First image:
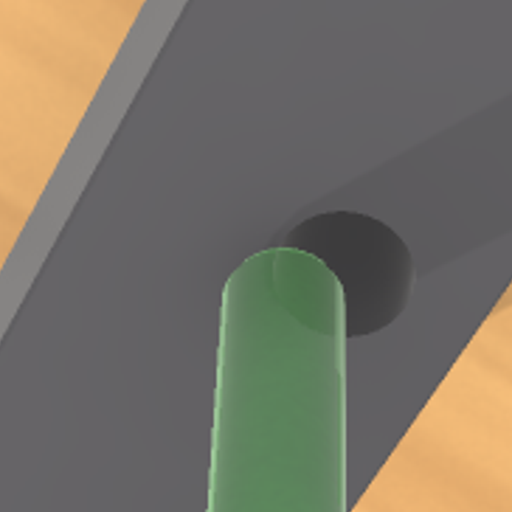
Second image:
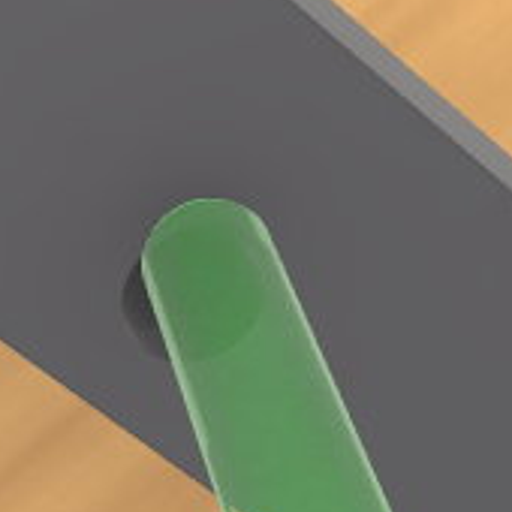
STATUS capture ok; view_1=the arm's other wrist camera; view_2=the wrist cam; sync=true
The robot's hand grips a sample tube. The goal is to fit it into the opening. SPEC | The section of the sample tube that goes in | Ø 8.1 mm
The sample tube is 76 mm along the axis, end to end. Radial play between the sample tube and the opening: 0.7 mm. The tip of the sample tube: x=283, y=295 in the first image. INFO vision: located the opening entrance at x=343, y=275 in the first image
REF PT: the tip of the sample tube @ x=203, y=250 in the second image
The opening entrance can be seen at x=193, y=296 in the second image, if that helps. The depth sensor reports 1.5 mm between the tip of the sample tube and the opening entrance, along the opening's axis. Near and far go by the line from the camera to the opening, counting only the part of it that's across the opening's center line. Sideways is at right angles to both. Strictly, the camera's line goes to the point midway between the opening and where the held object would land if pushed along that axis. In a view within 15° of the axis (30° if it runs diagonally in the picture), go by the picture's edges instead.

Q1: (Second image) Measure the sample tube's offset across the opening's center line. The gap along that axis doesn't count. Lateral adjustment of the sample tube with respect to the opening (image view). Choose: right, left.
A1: Left

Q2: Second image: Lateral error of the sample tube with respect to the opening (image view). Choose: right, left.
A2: Right

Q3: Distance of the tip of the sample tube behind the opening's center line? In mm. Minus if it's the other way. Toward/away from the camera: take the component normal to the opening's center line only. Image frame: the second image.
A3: -3.4
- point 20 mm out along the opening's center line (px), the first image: x=319, y=438
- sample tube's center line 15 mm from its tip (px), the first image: x=279, y=429
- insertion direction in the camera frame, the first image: [0.11, -0.59, 0.80]
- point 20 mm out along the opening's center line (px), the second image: x=285, y=453
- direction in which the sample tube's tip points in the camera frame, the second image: [-0.06, -0.56, 0.83]
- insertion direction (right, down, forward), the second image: [-0.13, -0.51, 0.85]
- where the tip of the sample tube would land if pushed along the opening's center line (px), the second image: x=197, y=240
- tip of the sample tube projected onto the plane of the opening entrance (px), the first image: x=285, y=284

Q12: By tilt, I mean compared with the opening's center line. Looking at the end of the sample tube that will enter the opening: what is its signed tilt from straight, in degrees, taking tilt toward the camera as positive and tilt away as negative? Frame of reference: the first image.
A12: 3.0°

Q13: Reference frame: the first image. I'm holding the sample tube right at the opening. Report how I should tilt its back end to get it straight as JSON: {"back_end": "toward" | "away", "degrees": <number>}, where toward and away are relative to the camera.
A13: {"back_end": "toward", "degrees": 3.0}

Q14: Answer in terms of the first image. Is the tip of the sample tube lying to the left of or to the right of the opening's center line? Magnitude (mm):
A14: 3.7 mm left

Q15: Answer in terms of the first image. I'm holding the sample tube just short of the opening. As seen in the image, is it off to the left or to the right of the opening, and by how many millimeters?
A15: To the left, 3.7 mm
